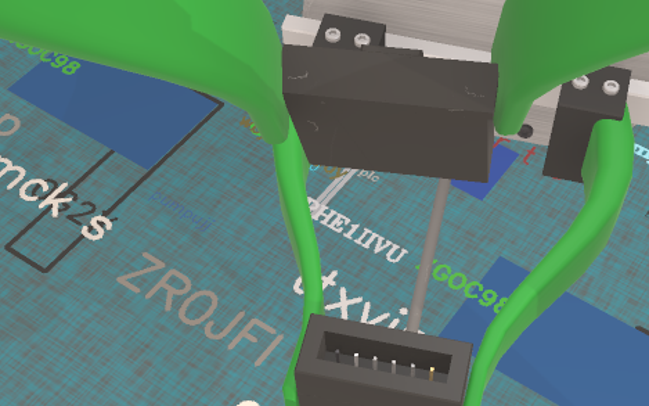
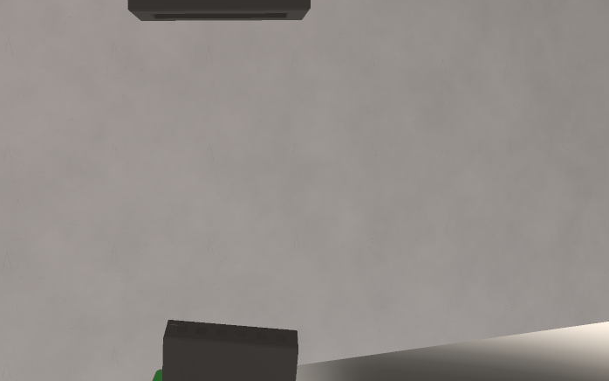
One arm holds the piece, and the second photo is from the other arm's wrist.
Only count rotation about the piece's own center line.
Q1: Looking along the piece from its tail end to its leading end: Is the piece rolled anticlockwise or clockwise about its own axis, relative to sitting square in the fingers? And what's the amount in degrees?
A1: Clockwise, 11°

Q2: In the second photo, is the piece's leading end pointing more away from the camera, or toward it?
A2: Toward

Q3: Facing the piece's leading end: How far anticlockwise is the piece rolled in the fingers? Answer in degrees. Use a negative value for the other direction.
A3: 11

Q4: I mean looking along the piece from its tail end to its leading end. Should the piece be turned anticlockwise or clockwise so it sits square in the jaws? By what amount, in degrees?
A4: Anticlockwise, 11°

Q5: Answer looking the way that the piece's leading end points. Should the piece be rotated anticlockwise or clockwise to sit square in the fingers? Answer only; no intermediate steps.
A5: Anticlockwise
